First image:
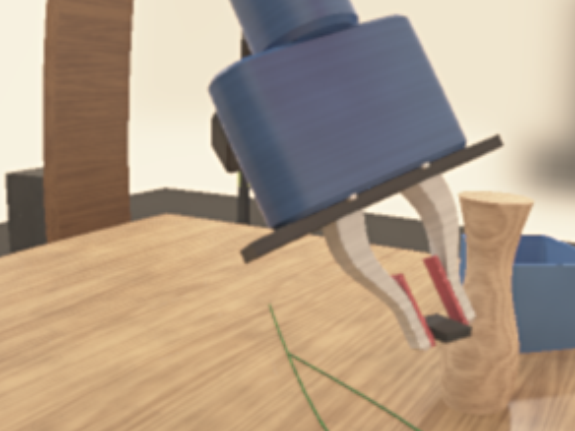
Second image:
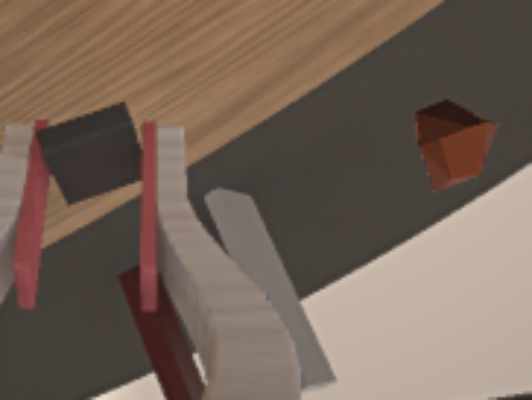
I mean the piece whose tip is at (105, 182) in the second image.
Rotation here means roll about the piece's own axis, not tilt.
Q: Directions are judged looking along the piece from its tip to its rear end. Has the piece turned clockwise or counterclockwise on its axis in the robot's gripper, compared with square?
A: Clockwise

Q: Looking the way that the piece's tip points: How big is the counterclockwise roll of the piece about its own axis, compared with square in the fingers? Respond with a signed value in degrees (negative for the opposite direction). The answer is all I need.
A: +19

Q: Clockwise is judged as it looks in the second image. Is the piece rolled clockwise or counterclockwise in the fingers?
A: Counterclockwise

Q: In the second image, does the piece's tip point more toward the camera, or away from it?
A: Away

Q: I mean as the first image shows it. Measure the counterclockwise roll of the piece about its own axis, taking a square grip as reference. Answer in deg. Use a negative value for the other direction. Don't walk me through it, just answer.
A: -19
